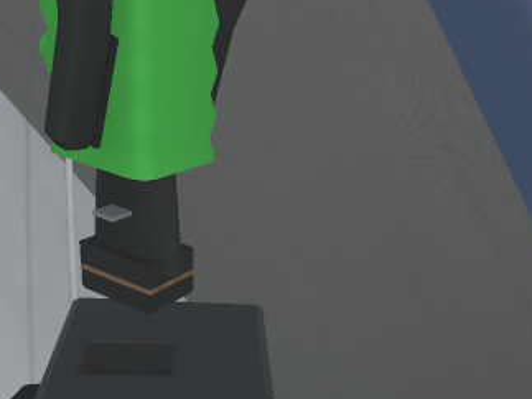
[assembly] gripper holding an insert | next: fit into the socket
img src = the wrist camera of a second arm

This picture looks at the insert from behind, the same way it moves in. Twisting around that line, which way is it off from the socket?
Clockwise.

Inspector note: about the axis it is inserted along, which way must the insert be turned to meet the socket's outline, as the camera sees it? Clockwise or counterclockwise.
counterclockwise

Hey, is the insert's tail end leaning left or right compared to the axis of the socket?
Left

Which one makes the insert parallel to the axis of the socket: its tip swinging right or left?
Left

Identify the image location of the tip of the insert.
(138,290)

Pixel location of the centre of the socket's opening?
(128,357)

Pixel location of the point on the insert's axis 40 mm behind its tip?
(133,65)

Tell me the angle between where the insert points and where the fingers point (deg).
14 deg

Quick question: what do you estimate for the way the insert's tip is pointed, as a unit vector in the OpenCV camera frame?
[-0.13, 0.89, 0.45]

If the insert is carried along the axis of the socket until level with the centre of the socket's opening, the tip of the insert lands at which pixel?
(138,357)
